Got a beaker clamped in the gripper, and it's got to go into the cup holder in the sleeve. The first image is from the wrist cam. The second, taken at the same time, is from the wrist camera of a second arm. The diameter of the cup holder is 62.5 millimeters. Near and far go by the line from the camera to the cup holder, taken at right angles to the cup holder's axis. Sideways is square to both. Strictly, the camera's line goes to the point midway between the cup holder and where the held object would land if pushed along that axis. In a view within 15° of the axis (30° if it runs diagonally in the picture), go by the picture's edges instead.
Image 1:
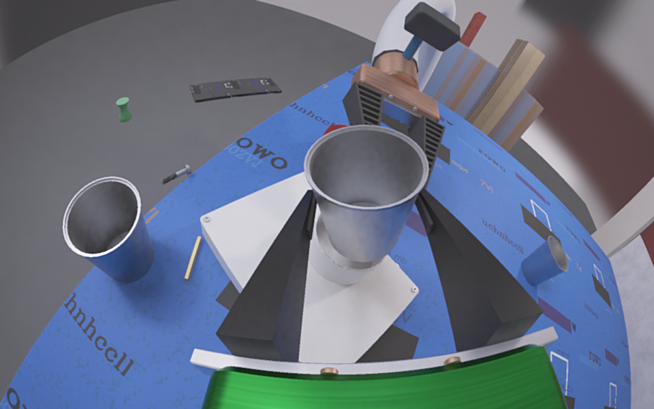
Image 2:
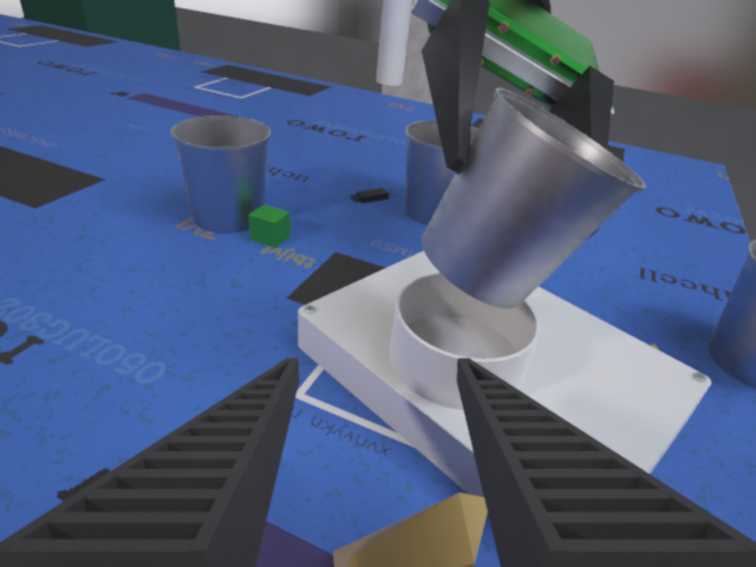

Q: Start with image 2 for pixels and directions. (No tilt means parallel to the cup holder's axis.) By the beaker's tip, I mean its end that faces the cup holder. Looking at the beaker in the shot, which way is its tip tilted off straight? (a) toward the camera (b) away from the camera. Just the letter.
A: a
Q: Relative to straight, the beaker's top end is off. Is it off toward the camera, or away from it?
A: away
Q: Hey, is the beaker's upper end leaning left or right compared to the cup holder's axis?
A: right
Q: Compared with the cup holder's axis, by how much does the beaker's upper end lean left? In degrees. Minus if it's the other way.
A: -22
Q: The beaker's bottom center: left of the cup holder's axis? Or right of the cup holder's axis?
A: left
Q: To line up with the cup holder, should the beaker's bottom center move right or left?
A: right
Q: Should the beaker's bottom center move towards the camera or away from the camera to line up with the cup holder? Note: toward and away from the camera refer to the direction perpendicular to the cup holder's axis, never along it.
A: towards
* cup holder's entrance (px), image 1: (353, 233)
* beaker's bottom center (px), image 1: (363, 229)
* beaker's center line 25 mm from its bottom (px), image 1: (364, 208)
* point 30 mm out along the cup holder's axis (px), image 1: (369, 212)
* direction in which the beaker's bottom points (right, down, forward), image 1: [0.09, 0.63, 0.77]
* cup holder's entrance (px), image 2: (467, 311)
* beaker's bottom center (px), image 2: (472, 267)
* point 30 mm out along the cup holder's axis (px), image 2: (480, 255)
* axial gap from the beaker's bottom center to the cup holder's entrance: 18.9 mm
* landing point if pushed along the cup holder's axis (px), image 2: (464, 301)
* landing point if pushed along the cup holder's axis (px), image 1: (353, 242)
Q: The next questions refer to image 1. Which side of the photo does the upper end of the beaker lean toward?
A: The left.
